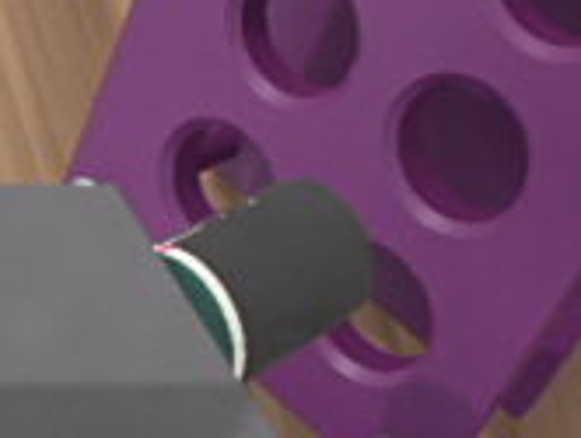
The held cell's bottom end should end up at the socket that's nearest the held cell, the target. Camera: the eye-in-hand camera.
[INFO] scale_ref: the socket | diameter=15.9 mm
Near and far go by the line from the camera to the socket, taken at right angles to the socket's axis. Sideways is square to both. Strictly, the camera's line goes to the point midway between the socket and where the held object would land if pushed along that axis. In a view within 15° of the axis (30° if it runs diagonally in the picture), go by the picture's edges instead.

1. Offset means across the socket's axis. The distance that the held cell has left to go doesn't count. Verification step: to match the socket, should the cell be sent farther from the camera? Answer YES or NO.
NO

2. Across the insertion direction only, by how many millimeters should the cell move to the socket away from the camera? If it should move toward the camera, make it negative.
-2.8 mm

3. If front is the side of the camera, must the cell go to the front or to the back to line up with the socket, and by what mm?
To the front, 2.8 mm.

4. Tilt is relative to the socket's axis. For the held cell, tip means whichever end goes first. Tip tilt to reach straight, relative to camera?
7° away from the camera.

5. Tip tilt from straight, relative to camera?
7° toward the camera.

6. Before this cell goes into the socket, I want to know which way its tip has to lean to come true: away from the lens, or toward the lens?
Away from the lens

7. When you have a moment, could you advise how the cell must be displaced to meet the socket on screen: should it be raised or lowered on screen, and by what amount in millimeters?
Raised, 1.1 mm

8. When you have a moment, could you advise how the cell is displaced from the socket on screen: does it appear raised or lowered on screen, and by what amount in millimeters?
Lowered, 1.1 mm
